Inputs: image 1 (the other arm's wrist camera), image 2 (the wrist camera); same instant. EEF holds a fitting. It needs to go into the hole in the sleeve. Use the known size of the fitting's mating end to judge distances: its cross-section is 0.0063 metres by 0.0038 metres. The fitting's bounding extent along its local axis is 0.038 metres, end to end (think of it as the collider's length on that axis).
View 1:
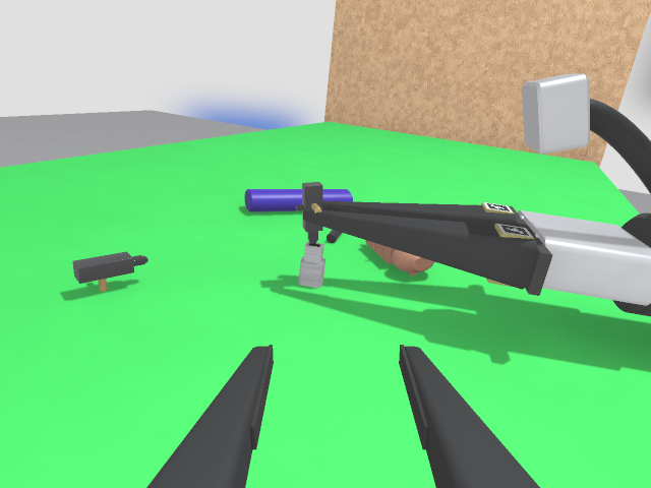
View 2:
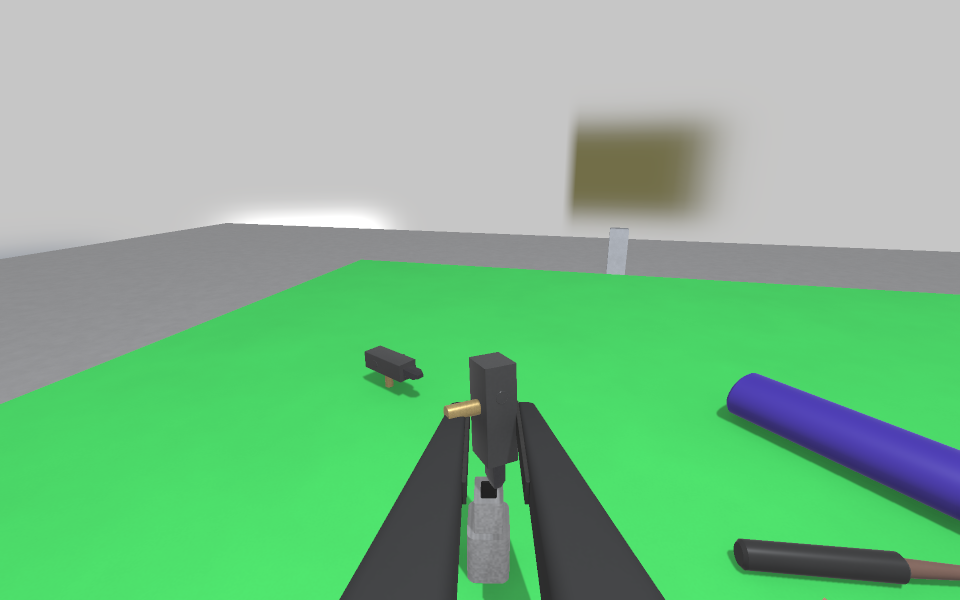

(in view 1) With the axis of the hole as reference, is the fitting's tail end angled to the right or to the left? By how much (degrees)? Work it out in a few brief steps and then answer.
Leading end at [313, 243]
30 mm back along its center line: [312, 197]
If it were straight, that would be at [317, 197]
The difference has a component of 5.0 px to the left
At about 1.64 px/mm, that's 5.0 / 1.64 = 3.0 mm
Its tail end leans asin(3.0 / 30) = 6° that way, so its leading end points to the right
Final answer: 6° left

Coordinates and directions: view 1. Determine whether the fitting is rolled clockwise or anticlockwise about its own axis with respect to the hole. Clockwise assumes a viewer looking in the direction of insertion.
anticlockwise

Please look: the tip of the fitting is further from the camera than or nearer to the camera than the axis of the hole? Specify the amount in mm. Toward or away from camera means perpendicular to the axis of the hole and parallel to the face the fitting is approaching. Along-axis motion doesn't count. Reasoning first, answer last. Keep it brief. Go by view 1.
View 1: leading end at [313, 243], hole at [314, 244]
View 2: leading end at [495, 484], hole at [488, 489]
Let g be the gap along the axis, d the offset away from view 1's camera, and s the offset to the right in view 1
s ≈ -1.2 mm
In view 1 it looks 1.1 mm out along the axis: 0.93 g + 0.37 d = 1.1
In view 2 it looks 2.0 mm across the axis (right is positive): 0.98 d + 0.17 s = 2.0
Solving: g = 0.3 mm, d = 2.2 mm
Final answer: 2.2 mm further

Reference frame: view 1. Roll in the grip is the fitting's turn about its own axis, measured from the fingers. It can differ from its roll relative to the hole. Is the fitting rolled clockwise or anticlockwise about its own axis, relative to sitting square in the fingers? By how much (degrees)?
25° anticlockwise
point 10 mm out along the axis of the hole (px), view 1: [316, 230]
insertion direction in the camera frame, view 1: [-0.10, 0.93, 0.36]
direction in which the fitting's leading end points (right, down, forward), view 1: [0.00, 0.93, 0.38]
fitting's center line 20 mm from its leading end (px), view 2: [493, 421]
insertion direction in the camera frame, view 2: [0.00, 0.95, 0.30]
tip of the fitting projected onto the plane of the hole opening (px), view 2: [495, 485]
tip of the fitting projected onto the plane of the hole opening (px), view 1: [313, 243]
